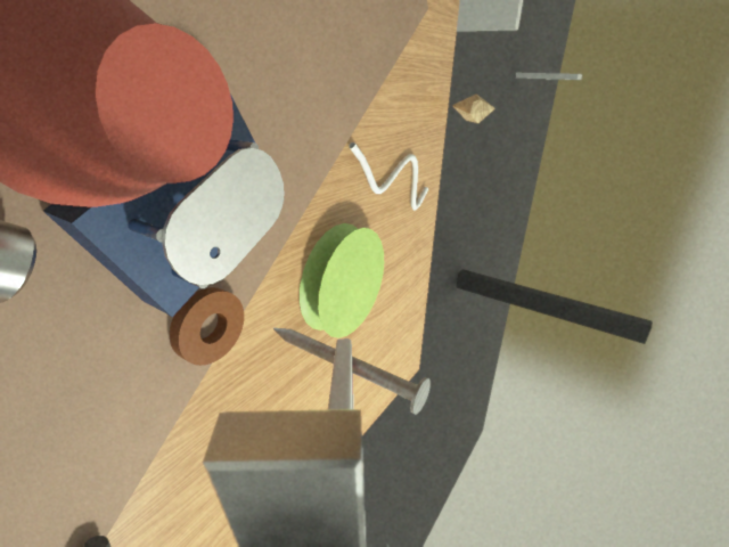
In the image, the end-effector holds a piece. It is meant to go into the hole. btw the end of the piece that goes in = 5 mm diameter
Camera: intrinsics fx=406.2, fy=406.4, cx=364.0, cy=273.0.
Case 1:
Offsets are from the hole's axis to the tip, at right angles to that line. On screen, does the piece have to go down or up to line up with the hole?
Up
